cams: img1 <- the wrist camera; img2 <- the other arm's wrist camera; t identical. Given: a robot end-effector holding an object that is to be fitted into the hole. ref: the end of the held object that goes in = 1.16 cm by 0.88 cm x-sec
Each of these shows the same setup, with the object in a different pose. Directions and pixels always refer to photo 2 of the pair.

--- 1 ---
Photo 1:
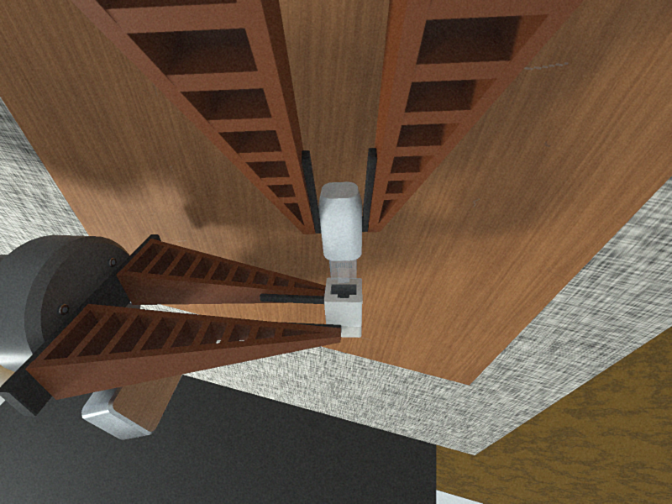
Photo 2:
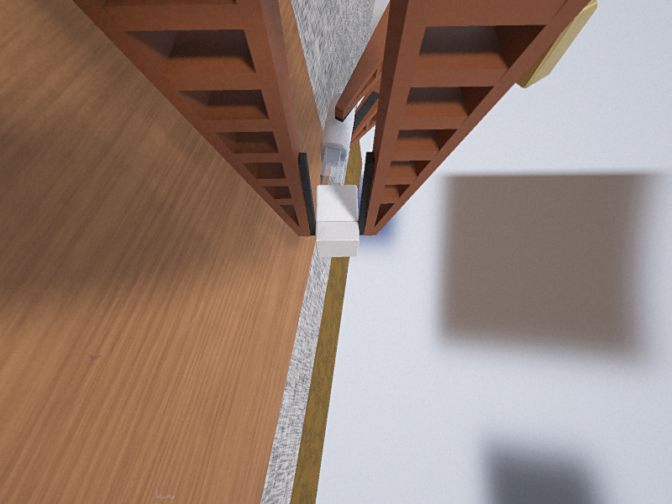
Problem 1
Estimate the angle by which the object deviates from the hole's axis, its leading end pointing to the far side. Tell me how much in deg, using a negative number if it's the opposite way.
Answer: +0.6
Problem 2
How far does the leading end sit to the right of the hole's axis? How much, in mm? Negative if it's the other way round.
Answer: -4
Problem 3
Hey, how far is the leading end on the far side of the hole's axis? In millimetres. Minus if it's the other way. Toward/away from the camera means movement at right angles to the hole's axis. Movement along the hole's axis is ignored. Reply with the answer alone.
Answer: 0
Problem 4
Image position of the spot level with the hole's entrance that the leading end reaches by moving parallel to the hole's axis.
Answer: (327, 196)

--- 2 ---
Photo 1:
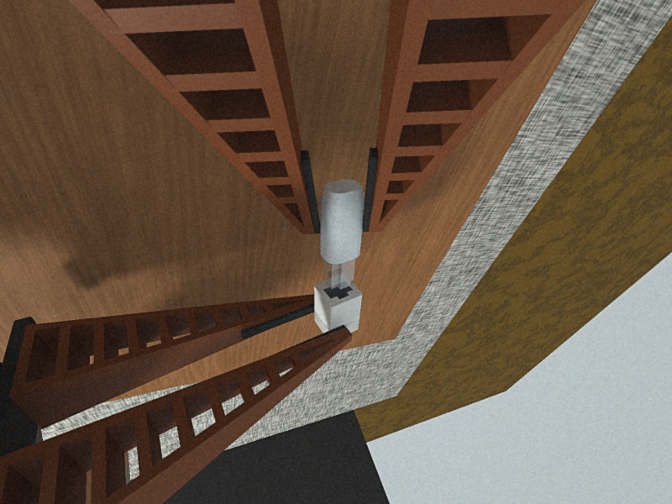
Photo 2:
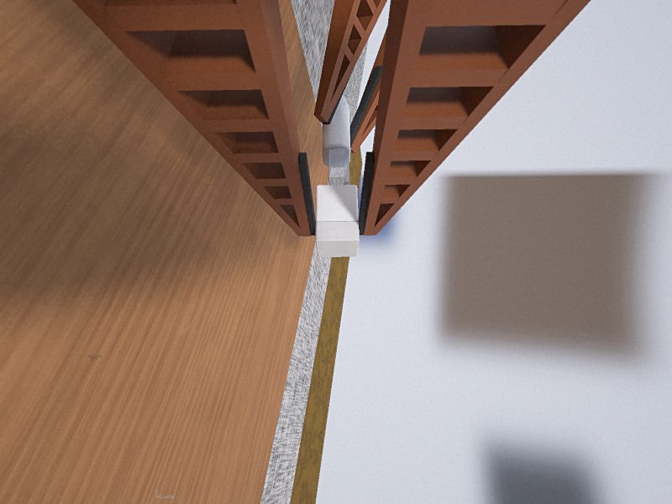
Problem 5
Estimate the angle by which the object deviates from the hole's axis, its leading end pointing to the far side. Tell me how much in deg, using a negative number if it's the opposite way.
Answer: 0.0
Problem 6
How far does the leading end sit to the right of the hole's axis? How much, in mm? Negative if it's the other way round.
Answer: 0
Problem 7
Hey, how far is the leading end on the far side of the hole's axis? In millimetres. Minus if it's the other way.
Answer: 0
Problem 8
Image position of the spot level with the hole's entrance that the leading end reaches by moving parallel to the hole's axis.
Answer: (336, 196)

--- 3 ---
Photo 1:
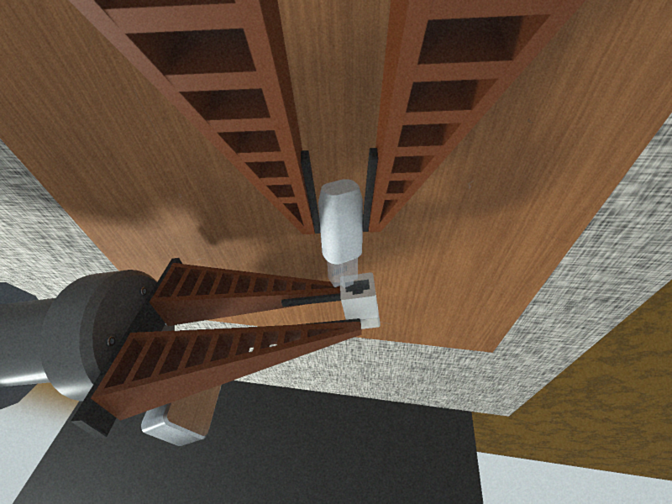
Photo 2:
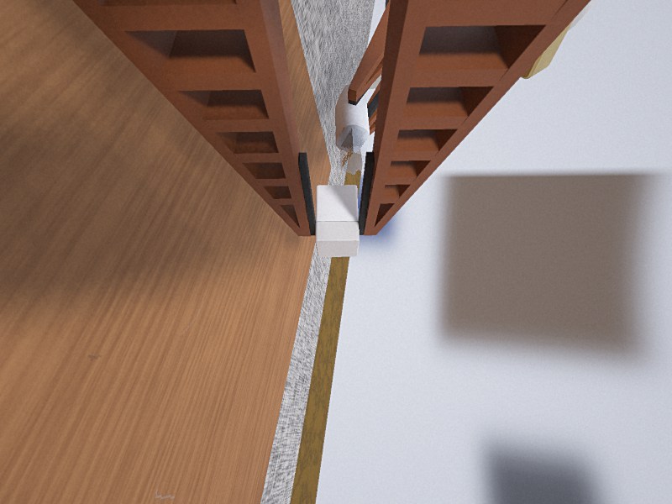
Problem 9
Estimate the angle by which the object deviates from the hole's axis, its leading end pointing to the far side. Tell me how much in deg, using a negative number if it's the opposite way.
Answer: -8.2
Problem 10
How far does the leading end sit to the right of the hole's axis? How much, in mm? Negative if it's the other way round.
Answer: +7
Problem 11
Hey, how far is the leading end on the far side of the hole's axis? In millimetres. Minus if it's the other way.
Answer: -5
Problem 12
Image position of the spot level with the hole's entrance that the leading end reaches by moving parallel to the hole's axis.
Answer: (354, 189)
